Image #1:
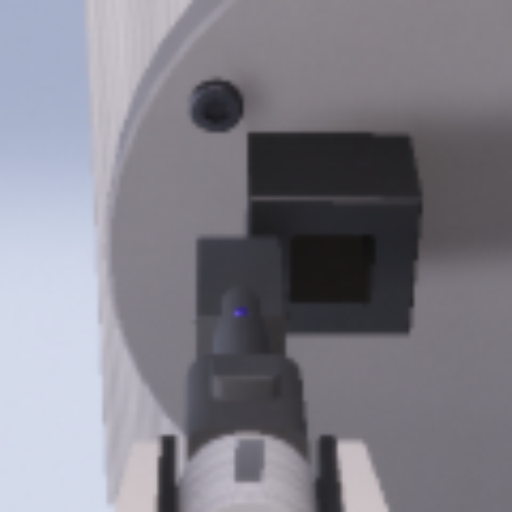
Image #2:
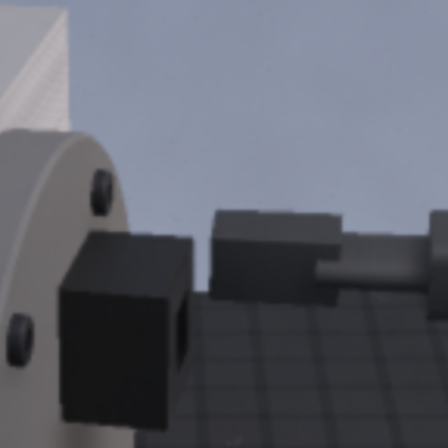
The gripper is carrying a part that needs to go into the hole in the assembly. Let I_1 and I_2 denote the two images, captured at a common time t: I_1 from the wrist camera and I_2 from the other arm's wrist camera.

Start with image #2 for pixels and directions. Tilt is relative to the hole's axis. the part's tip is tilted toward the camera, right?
yes
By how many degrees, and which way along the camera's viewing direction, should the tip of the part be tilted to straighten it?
5.6° away from the camera
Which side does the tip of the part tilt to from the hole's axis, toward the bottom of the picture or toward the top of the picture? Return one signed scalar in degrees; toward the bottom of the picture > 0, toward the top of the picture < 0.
+1.5
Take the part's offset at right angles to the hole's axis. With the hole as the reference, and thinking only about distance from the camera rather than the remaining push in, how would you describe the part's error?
Closer to the camera than the target
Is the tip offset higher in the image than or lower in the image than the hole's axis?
higher
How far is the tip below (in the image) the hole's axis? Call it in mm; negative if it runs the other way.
-11
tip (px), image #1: x=237, y=271
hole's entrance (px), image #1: x=331, y=269
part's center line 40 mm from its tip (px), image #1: x=246, y=501
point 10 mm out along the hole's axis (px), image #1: x=337, y=323
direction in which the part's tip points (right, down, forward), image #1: [0.00, -0.41, 0.91]
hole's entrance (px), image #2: x=181, y=333
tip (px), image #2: x=211, y=254
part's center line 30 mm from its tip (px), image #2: x=444, y=265
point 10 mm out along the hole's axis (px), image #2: x=256, y=339
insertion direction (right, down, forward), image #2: [-0.95, -0.09, 0.30]
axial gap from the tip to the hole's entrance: 4 mm
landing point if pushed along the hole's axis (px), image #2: x=185, y=252
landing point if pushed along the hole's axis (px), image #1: x=237, y=253
